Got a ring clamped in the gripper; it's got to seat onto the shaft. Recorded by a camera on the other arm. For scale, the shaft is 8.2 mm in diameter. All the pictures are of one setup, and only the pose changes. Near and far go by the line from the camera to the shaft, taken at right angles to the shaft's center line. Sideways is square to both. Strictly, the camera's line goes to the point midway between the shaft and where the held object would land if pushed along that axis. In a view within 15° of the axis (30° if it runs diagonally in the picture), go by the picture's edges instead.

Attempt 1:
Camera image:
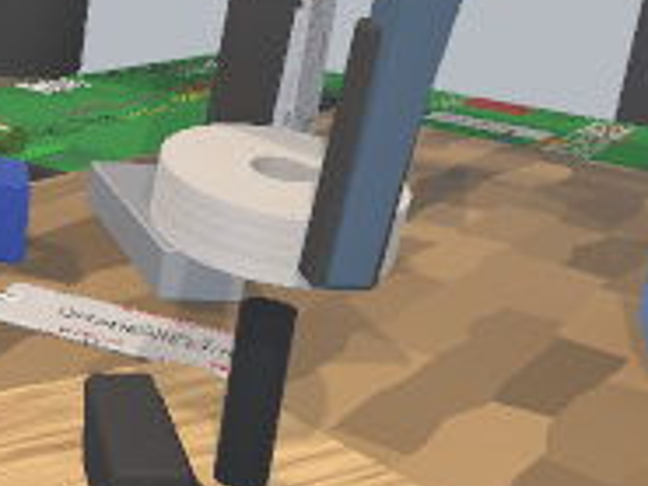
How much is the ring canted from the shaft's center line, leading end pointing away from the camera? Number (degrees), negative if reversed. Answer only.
8

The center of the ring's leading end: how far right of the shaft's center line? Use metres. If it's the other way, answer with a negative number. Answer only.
-0.002

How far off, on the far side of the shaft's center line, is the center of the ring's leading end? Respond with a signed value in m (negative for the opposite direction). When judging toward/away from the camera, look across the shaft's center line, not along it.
-0.001
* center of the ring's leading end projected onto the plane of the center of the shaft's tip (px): (257, 307)
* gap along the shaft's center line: 0.011 m

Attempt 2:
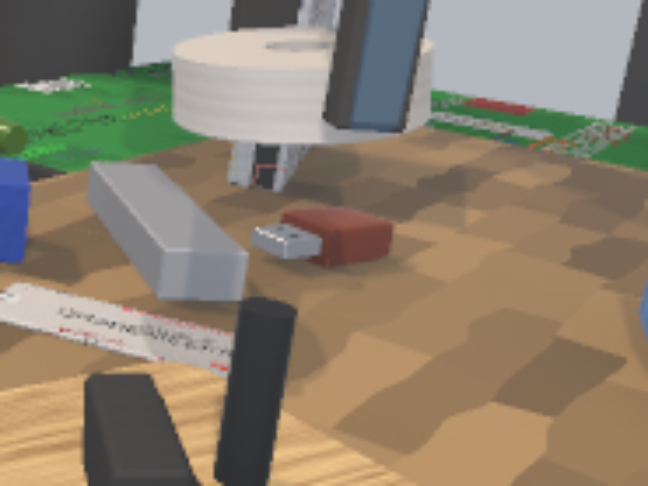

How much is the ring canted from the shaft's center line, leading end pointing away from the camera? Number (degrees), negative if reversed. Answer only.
3

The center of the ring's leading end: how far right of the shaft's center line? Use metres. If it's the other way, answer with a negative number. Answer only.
0.000

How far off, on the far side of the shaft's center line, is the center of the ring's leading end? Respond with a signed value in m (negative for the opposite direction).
0.000
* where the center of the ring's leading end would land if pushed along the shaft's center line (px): (267, 307)
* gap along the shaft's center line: 0.028 m

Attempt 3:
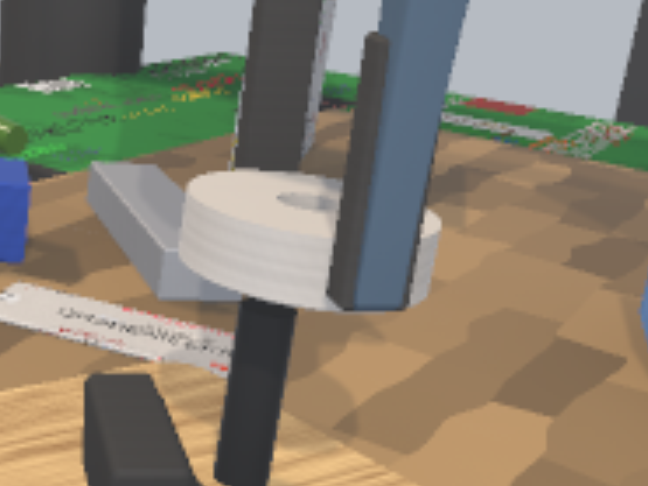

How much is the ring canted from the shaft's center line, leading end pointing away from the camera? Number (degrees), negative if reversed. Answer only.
0

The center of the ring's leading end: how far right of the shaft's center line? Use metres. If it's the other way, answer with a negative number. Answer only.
0.003

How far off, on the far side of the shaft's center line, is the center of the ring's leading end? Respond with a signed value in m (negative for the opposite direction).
-0.003
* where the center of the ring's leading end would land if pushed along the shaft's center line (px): (291, 317)
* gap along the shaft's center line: 0.007 m

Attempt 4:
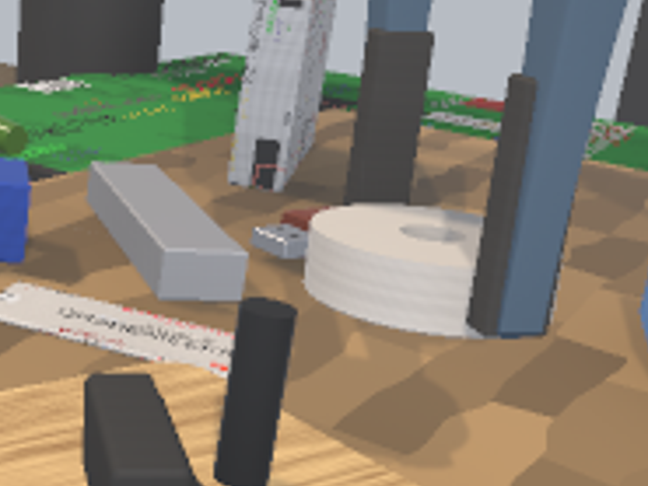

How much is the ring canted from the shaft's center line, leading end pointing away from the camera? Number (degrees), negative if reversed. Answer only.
-1

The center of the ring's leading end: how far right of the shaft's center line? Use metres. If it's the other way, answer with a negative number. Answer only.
0.021

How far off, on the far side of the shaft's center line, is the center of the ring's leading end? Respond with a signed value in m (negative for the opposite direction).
0.010
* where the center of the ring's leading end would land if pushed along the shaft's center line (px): (420, 314)
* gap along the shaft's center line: 0.003 m

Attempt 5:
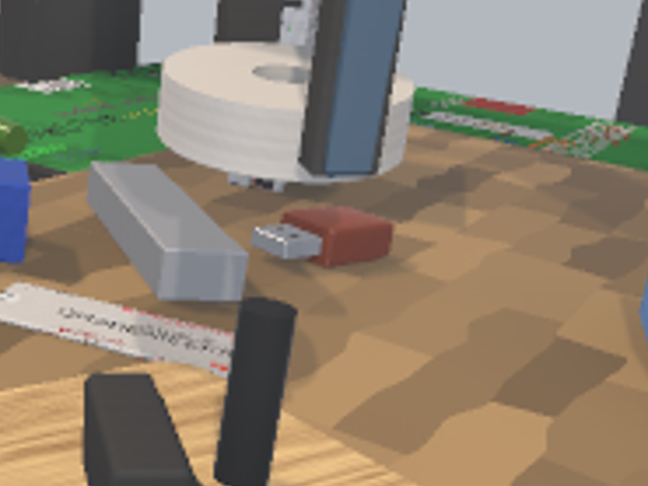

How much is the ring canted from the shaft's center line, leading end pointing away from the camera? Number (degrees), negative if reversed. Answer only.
7

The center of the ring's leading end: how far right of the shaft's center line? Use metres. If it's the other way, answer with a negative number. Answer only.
-0.002

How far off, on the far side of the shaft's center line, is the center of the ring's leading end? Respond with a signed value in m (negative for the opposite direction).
0.003
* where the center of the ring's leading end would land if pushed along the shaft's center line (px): (252, 297)
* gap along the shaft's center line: 0.024 m

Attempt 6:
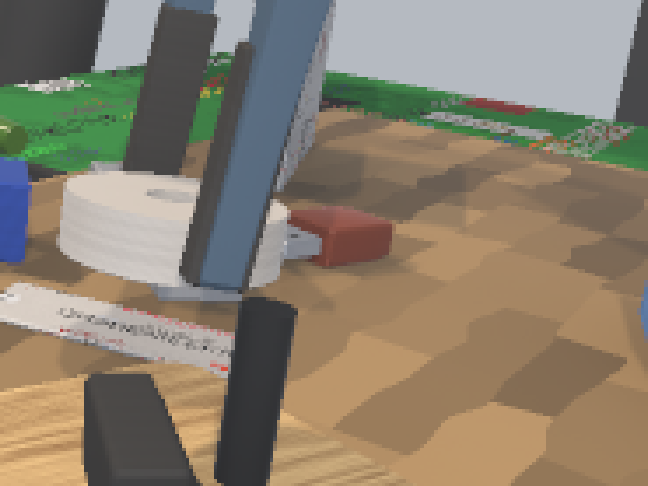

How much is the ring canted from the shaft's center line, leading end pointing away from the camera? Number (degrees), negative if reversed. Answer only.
-3

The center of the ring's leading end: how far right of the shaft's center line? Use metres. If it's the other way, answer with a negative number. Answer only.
-0.016

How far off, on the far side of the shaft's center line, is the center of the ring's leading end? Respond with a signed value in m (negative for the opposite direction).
0.010
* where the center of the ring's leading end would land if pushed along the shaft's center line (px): (165, 268)
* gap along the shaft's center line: 0.002 m

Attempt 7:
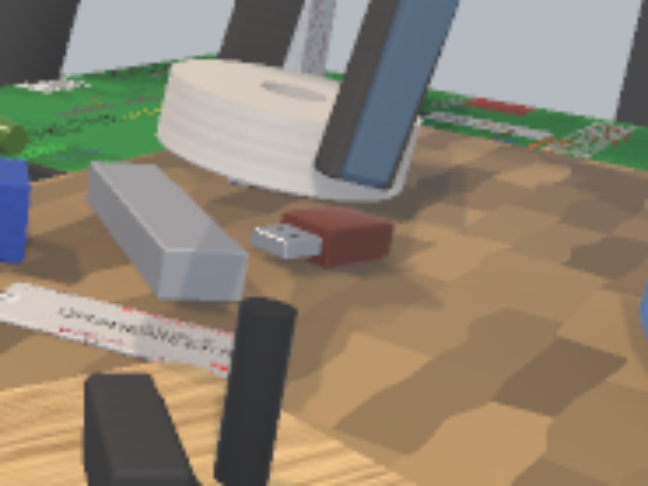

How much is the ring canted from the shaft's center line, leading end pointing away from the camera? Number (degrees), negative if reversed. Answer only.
1

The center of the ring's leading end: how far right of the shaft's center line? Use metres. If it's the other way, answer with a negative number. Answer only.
-0.002
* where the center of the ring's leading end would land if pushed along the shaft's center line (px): (253, 305)
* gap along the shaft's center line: 0.022 m

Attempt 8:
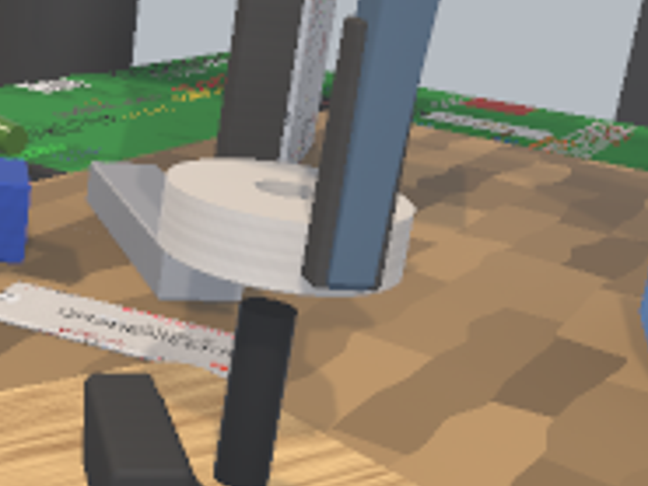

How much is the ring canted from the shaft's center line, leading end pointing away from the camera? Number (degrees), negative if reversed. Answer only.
0

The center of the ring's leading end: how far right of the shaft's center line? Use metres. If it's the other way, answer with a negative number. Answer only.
0.000

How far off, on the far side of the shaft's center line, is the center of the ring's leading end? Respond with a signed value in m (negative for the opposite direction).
0.000
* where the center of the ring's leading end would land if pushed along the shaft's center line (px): (268, 307)
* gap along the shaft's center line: 0.008 m
